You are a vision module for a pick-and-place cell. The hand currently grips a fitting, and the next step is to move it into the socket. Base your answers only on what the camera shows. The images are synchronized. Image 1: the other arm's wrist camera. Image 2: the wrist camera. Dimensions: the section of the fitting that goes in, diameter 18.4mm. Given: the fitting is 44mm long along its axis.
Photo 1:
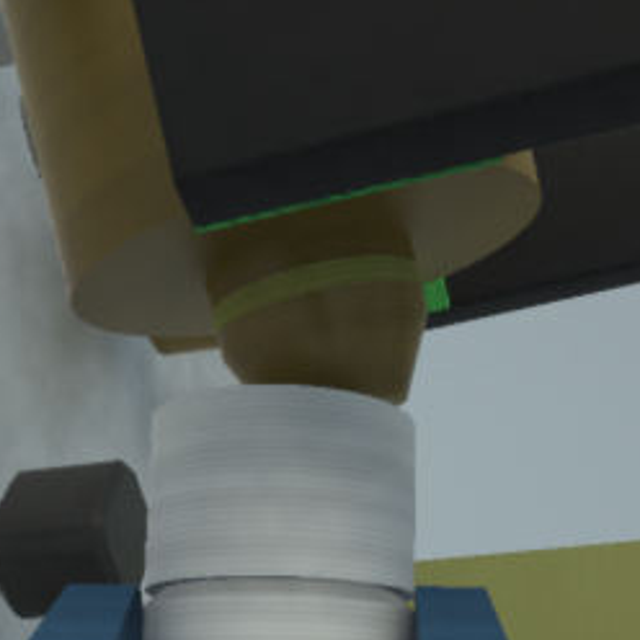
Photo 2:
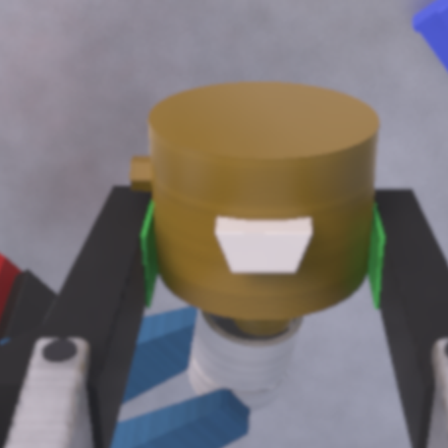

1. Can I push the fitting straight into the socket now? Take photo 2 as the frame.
No. Tilt the fitting's back end 11° right and 13° towards the camera, pivoting on its tip. Move the fitting 3 mm left and 5 mm away from the camera. Then push it straight in.
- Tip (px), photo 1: [343, 414]
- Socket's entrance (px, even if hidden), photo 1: [284, 426]
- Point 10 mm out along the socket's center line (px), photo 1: [287, 315]
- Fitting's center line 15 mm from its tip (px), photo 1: [304, 247]
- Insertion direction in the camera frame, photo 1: [-0.01, 0.99, -0.17]
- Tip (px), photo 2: [263, 319]
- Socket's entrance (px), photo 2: [252, 306]
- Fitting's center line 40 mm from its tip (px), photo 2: [264, 135]
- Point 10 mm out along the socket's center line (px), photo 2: [259, 273]
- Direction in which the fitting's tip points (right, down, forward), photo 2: [-0.03, 0.88, 0.47]
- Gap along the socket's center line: 2 mm
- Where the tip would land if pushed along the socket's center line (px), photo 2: [261, 325]
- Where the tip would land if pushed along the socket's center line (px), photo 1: [342, 434]
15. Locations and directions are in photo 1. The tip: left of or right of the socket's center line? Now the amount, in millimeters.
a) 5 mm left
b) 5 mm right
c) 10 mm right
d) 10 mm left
b
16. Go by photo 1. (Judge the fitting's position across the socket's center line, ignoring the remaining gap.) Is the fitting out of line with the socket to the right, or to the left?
right
